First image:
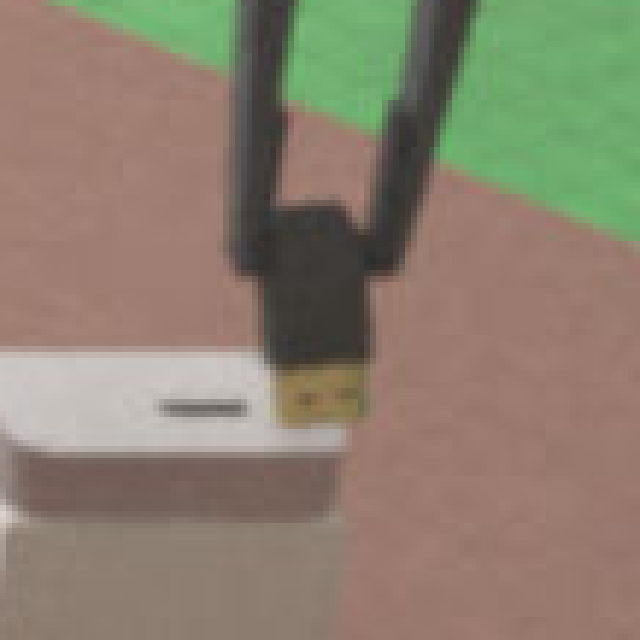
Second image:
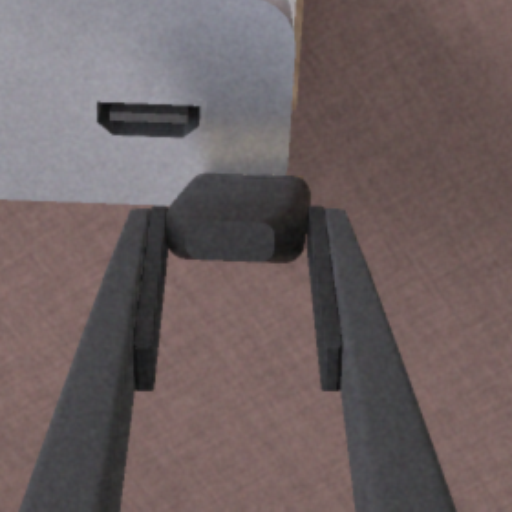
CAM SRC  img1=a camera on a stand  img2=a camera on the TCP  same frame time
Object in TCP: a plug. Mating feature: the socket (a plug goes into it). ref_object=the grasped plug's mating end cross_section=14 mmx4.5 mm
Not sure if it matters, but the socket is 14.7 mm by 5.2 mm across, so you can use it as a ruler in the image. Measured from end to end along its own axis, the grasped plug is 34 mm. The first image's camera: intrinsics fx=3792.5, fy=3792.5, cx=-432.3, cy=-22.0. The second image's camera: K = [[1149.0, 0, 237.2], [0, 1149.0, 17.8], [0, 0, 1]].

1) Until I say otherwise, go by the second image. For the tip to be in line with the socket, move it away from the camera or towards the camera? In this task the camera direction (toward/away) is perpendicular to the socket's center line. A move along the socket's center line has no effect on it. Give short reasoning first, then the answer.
The second image: tip at (254, 189), socket at (148, 120)
The first image: tip at (322, 423), socket at (203, 410)
Let g be the gap along the axis, d the offset away from the second image's camera, and s the offset to the right in the second image
s ≈ 15.9 mm
In the second image it looks 7.4 mm out along the axis: 0.43 g + 0.9 d - 0.1 s = 7.4
In the first image it looks 1.0 mm out along the axis: 0.9 g - 0.42 d + 0.14 s = 1.0
Solving: g = 2.7 mm, d = 8.7 mm
Final answer: Towards
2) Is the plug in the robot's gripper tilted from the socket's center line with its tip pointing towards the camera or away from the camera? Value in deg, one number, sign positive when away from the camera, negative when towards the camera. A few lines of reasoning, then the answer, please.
If it were straight, the plug would be seen about 29° from end-on
It's seen about 11° from end-on
Its back end leans 29 - 11 = 18° towards the camera, so its tip points away from the camera
Final answer: 18
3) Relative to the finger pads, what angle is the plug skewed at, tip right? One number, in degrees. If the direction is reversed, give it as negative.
6
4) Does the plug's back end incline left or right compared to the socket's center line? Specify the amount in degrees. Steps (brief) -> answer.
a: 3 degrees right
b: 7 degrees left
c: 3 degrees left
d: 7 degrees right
Tip at (254, 189)
30 mm back along its center line: (233, 234)
If it were straight, that would be at (258, 311)
The difference has a component of 30.5 px left
At about 8.41 px/mm, that's 30.5 / 8.41 = 3.6 mm
Its back end leans asin(3.6 / 30) = 7° that way, so its tip points right
Final answer: b
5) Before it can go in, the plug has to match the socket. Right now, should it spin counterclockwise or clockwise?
clockwise
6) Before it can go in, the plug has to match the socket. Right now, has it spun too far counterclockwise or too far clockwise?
counterclockwise
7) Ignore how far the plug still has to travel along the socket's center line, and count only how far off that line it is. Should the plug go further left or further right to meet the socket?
left
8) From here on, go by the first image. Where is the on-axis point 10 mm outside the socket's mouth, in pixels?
(212, 351)
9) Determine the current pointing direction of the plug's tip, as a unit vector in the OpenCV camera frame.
[0.08, 0.99, 0.06]
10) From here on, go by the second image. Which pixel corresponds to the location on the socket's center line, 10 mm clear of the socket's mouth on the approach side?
(143, 152)
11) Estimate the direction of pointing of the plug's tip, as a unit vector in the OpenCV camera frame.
[0.10, -0.03, 0.99]
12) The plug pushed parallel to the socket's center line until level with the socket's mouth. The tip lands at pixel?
(254, 180)
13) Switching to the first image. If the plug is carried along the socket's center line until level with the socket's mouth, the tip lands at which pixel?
(319, 438)
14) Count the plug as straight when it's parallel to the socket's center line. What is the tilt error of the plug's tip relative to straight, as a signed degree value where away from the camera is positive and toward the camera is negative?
-15°
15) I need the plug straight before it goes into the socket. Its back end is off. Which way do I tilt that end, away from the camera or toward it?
Toward the camera.
